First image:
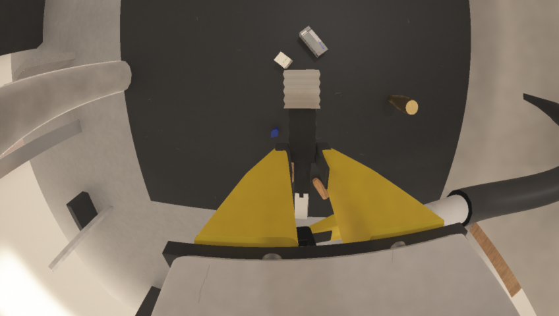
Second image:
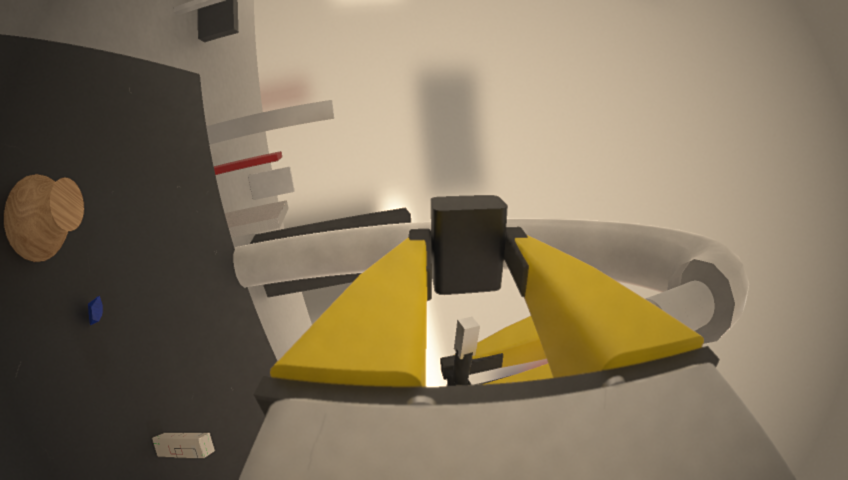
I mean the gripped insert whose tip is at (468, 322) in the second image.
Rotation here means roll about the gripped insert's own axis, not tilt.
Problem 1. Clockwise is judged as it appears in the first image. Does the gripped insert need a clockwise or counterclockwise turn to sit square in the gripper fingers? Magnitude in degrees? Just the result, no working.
counterclockwise, 10°
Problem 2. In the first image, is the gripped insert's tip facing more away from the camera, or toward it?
away
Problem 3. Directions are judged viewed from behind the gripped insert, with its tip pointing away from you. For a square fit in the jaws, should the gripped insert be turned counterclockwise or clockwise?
counterclockwise
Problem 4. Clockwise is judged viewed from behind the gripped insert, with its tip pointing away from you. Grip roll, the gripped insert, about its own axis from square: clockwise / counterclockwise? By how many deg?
clockwise, 10°
